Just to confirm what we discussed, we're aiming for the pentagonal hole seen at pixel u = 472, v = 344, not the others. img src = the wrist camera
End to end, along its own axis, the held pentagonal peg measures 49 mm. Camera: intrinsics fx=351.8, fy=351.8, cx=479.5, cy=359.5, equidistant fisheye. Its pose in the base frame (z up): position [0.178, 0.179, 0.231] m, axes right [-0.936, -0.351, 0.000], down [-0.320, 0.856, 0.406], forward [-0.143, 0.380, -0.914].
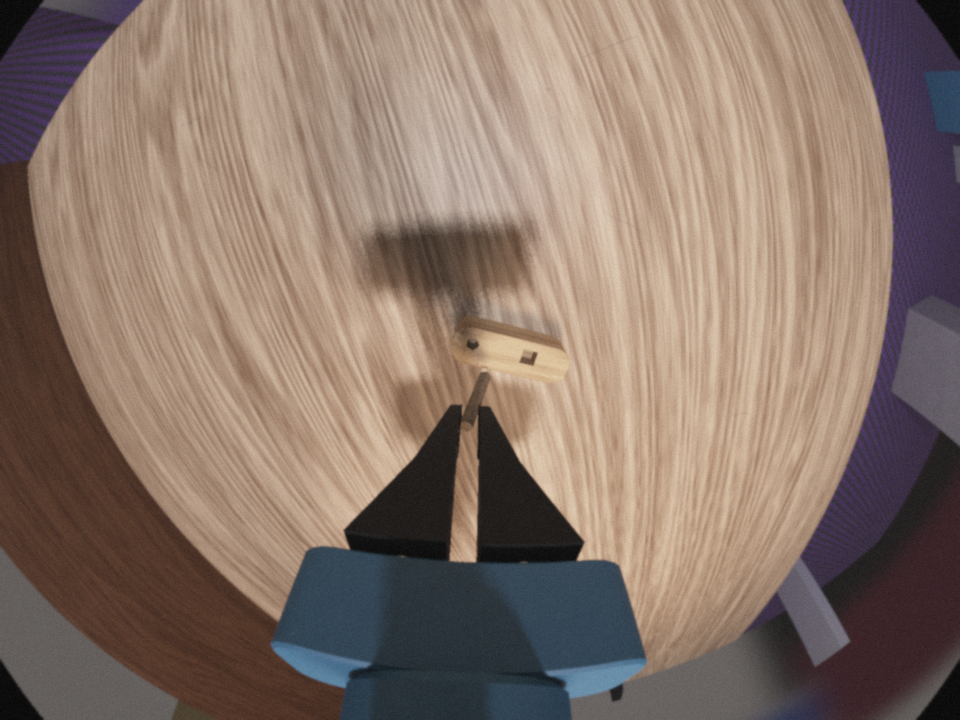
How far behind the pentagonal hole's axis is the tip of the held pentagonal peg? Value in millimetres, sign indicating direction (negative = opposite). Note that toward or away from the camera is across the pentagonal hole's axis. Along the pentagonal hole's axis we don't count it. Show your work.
Leading end at (485, 375), pentagonal hole at (472, 344)
Gap along the axis ≈ 12.8 mm
Pushed straight in, it lands at (484, 367)
Its miss has a component of 22.9 px away from the viewer
Scale that way ≈ 1.44 px/mm
Offset = 22.9 / 1.44 = 15.9 mm
=> 15.9

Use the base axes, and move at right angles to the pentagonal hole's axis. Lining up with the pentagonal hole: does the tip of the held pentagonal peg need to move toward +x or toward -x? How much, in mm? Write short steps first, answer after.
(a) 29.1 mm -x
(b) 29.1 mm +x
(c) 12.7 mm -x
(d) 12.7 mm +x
Move to the right ≈ -7.8 mm, along [-0.94, -0.34, 0.00]
Move away from the viewer ≈ -15.9 mm, along [-0.34, 0.94, 0.00]
x: -7.8 × -0.94 + -15.9 × -0.34 = 12.7 mm
=> d

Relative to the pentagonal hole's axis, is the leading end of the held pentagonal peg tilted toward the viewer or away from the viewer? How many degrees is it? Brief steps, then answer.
Leading end at (485, 375)
30 mm back along its center line: (474, 404)
If it were straight, that would be at (485, 400)
The difference has a component of 4.5 px away from the viewer
At about 1.58 px/mm, that's 4.5 / 1.58 = 2.8 mm
Its rear end leans asin(2.8 / 30) = 5° that way, so its leading end points toward the viewer
=> 5° toward

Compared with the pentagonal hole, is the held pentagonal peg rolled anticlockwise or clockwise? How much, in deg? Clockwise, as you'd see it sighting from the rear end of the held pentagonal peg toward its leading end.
11° anticlockwise

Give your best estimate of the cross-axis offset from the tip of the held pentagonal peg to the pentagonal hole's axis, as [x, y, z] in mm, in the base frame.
[12.8, -12.2, 0.0]

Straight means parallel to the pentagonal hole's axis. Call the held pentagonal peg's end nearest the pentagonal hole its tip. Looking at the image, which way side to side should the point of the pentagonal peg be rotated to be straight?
Left

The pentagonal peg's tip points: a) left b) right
b

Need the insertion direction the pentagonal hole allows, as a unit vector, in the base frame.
[0.00, 0.00, -1.00]

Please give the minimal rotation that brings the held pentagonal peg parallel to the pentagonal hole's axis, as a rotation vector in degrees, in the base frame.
[9, -9, 0]

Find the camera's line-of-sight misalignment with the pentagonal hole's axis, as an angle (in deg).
21

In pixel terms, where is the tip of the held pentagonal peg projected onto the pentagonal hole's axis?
(472, 351)

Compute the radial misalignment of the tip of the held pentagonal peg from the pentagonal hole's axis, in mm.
17.7
